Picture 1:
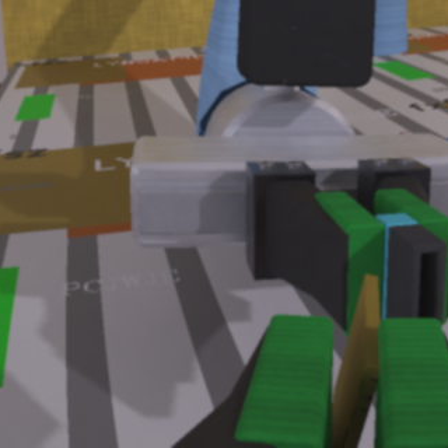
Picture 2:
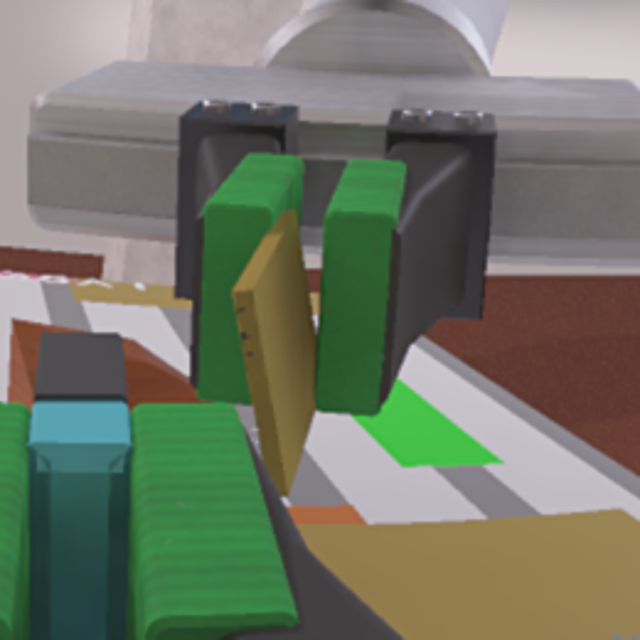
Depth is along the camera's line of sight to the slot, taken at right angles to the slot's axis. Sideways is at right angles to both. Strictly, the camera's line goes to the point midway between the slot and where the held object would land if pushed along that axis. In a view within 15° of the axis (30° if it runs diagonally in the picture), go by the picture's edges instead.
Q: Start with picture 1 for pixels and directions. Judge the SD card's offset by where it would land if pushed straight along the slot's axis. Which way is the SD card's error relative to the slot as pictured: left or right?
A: Left

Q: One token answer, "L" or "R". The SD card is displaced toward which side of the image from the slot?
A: L

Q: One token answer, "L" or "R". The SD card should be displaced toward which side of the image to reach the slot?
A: R

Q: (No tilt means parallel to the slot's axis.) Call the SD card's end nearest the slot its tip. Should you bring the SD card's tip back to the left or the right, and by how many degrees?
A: The left, 14°

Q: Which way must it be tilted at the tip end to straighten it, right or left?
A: left

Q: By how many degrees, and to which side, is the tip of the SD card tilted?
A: 14° to the right

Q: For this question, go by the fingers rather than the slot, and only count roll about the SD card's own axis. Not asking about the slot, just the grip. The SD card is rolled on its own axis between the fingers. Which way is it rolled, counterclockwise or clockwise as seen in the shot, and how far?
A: Clockwise, 12°

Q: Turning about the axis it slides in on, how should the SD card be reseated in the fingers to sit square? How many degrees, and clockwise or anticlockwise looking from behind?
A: 12 degrees anticlockwise

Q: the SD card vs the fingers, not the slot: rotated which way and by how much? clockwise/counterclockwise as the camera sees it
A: clockwise, 12°

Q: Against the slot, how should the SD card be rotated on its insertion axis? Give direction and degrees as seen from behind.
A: Anticlockwise 12°

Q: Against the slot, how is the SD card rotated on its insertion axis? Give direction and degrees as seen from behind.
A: Clockwise 12°

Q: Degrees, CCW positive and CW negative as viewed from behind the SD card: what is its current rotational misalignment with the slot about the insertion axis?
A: -12°

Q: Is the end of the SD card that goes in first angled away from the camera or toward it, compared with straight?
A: away

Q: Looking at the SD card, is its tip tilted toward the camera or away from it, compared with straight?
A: away

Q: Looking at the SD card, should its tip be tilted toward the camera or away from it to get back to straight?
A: toward

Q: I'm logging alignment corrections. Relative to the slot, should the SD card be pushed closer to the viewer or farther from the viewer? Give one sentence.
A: It should be pushed farther from the viewer.
